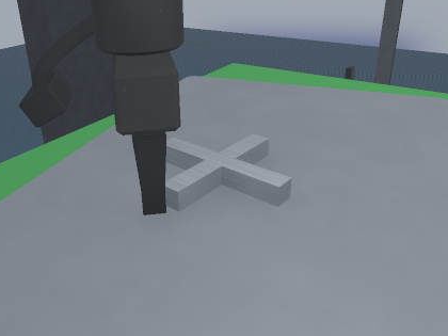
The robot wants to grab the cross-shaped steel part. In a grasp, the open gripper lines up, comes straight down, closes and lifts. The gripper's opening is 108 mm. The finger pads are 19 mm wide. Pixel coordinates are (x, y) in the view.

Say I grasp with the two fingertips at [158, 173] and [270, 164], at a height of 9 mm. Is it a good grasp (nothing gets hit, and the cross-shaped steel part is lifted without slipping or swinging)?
Yes
